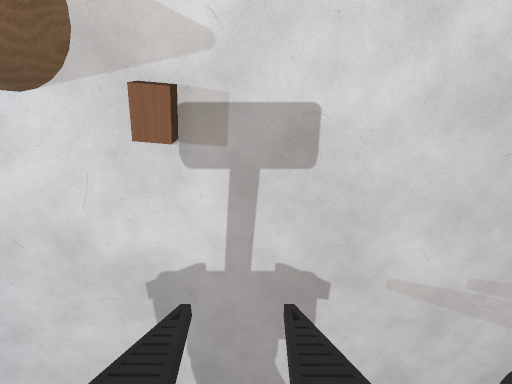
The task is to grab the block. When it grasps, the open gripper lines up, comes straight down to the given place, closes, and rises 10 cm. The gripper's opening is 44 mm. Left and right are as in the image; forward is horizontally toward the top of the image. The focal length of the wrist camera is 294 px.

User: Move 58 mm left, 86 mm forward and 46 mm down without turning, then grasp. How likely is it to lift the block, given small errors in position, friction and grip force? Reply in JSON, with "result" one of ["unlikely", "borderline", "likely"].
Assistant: {"result": "unlikely"}

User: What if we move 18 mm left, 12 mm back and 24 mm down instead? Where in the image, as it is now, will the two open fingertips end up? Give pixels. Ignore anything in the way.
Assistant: [171, 292] and [248, 292]
